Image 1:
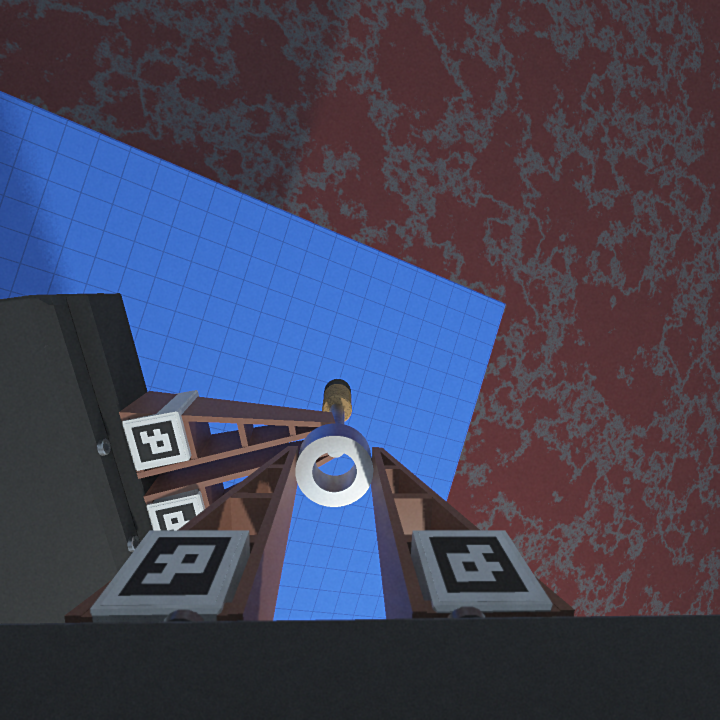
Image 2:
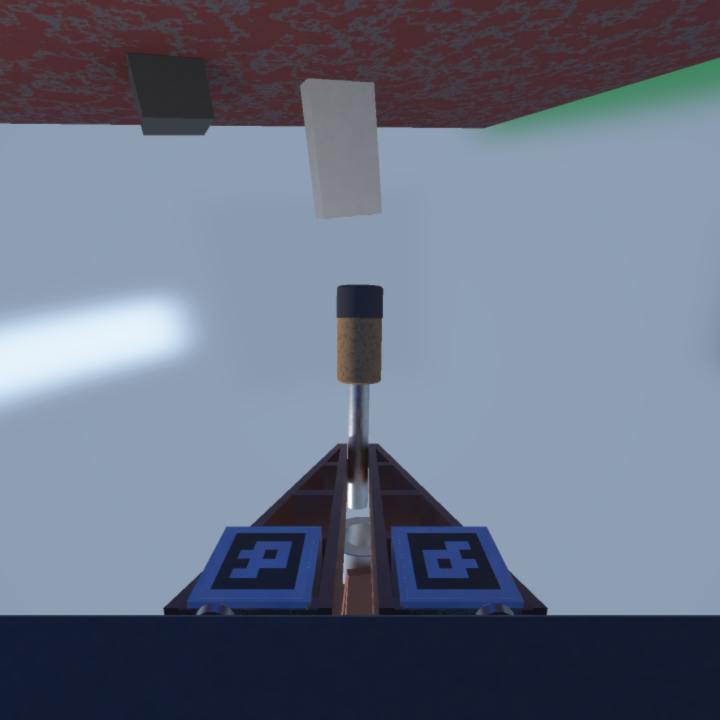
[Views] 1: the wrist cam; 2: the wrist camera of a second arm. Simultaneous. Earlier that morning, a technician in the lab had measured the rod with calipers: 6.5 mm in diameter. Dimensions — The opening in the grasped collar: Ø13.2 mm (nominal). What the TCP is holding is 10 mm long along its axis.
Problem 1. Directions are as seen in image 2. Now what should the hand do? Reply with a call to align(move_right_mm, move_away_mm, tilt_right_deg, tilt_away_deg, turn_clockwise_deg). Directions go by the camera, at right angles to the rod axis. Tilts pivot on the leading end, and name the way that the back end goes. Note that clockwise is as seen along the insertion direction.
align(-2.1, -0.3, 0, 0, 0)
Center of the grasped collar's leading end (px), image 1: (335, 456)
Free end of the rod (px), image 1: (335, 449)
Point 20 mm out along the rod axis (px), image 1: (334, 478)
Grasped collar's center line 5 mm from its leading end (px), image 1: (334, 464)
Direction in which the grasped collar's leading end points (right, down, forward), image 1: [-0.05, -0.21, 0.98]
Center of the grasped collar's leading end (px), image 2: (363, 534)
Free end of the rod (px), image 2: (357, 504)
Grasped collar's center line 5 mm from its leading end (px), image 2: (363, 549)
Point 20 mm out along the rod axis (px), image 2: (356, 564)
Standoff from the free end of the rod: 0.0100 m
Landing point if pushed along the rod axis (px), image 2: (364, 504)
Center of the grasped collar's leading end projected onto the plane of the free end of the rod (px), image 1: (335, 443)
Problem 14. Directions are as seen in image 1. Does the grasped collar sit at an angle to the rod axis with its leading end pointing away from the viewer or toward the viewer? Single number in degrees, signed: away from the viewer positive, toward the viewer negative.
0.0
